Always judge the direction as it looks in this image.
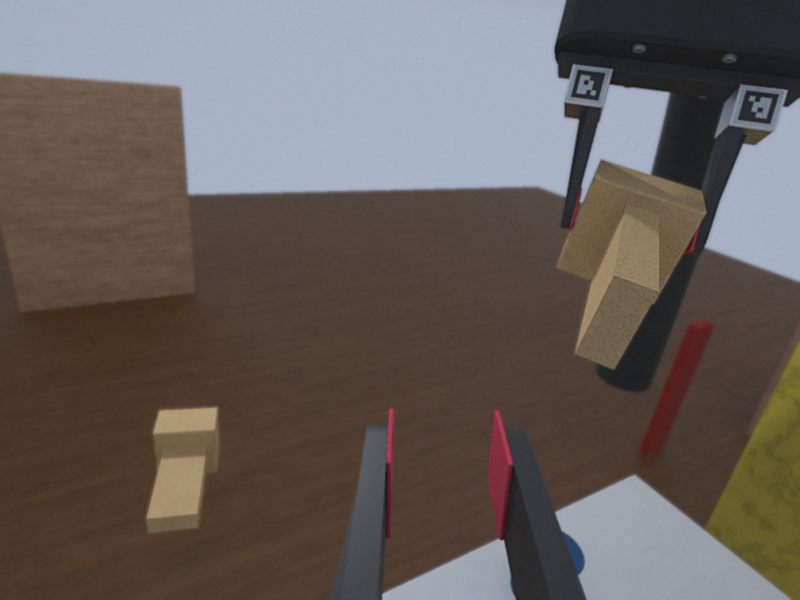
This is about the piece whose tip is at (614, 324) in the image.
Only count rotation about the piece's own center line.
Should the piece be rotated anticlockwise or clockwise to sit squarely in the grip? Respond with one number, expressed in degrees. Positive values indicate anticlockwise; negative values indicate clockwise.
8
